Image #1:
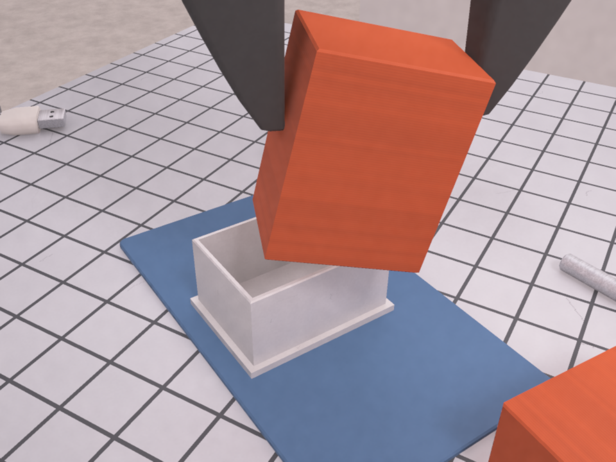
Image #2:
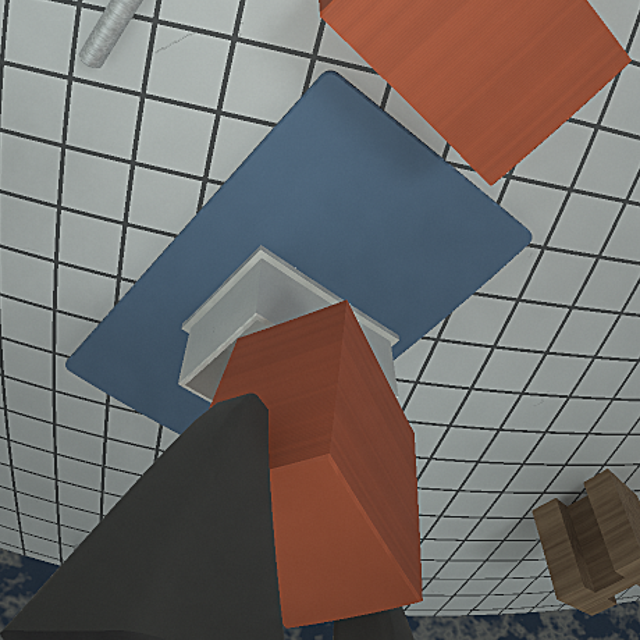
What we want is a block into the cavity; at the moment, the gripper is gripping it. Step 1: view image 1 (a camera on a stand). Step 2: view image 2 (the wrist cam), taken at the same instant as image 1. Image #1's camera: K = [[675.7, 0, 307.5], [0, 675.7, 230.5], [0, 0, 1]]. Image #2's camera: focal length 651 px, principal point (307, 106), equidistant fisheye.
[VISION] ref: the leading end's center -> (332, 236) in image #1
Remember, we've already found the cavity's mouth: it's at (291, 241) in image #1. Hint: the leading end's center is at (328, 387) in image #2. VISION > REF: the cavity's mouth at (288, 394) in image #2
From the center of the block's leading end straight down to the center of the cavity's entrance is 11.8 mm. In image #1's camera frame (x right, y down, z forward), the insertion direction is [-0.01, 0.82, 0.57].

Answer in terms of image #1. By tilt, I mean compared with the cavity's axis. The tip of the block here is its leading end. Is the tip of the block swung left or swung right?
It's swung left.
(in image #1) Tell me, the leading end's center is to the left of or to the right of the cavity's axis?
right
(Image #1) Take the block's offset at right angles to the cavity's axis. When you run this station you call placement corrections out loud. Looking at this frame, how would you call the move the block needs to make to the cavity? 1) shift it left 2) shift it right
1
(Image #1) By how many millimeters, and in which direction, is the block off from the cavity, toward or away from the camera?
13.9 mm toward the camera
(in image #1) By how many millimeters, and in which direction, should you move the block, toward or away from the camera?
13.9 mm away from the camera
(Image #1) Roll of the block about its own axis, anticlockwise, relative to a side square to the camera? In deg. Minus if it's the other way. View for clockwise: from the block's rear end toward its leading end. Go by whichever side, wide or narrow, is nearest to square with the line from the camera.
21
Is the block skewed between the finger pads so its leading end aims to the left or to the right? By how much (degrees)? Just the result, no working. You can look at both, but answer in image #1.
left, 13 degrees
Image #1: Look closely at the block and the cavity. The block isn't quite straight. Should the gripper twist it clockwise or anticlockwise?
anticlockwise
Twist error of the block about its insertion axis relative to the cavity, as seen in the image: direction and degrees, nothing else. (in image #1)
clockwise 24°
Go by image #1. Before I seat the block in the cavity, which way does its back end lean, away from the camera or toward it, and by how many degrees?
Away from the camera, by 3 degrees.
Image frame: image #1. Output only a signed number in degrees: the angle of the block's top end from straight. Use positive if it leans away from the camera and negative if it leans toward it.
3
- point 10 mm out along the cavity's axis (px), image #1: (291, 213)
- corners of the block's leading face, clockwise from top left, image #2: (241, 338), (345, 301), (411, 431), (313, 460)
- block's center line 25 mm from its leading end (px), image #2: (319, 451)
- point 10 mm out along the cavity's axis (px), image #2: (287, 421)
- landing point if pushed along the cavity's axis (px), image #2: (327, 355)
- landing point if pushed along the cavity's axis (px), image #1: (331, 269)
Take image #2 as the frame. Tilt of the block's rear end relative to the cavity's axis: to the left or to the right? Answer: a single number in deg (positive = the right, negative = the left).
-6
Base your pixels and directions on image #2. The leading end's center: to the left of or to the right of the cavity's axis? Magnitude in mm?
right, 10.4 mm
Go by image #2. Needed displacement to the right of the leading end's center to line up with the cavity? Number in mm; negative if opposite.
-10.4
